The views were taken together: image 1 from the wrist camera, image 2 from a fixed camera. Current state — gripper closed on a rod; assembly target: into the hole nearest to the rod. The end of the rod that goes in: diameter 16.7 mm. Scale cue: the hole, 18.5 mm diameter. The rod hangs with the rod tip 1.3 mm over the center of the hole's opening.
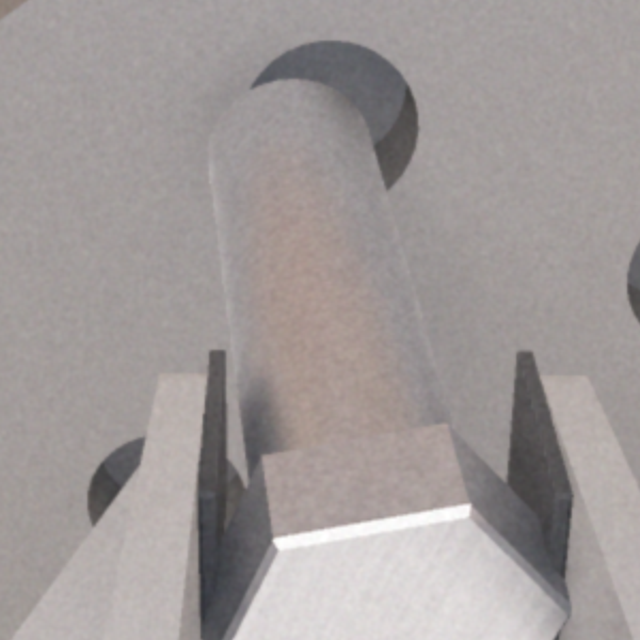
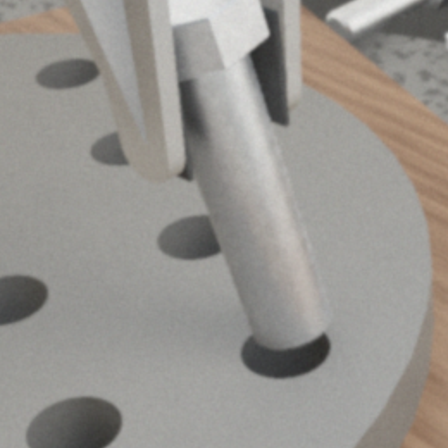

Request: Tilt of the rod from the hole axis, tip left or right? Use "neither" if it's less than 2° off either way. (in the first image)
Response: left

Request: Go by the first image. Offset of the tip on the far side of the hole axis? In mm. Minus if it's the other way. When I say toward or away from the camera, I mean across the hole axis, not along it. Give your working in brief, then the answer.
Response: The first image: tip at [287, 144], hole at [329, 128]
The second image: tip at [294, 331], hole at [285, 349]
Let g be the gap along the axis, d the offset away from the first image's camera, and s the offset to the right in the first image
s ≈ -4.4 mm
In the first image it looks 1.0 mm out along the axis: 0.32 g + 0.95 d + 0.04 s = 1.0
In the second image it looks 3.4 mm out along the axis: 0.78 g + 0.42 d - 0.47 s = 3.4
Solving: g = 1.3 mm, d = 0.8 mm
=> 0.8

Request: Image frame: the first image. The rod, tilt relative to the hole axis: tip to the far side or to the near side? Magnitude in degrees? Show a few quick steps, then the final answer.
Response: If it were straight, the rod would be seen about 19° from end-on
It's seen about 29° from end-on
Its tail end leans 29 - 19 = 10° to the far side, so its tip points to the near side
=> 10° to the near side

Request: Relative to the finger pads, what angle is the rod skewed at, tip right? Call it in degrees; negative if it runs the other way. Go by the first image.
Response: -6
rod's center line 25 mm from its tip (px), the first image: [315, 277]
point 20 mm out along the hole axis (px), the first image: [339, 198]
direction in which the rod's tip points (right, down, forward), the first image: [-0.10, -0.61, 0.79]
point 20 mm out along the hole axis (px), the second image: [274, 269]
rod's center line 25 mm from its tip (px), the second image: [259, 229]
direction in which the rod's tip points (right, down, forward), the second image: [0.22, 0.77, 0.60]
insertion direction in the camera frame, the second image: [0.05, 0.76, 0.65]
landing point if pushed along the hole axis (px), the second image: [295, 336]
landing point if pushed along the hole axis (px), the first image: [287, 140]

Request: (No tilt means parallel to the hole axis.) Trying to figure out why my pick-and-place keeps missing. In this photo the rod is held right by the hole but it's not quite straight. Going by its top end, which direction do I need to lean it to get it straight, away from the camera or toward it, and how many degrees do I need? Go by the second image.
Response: Toward the camera, 4°

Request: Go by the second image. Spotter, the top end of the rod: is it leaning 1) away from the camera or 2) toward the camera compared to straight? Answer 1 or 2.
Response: 1
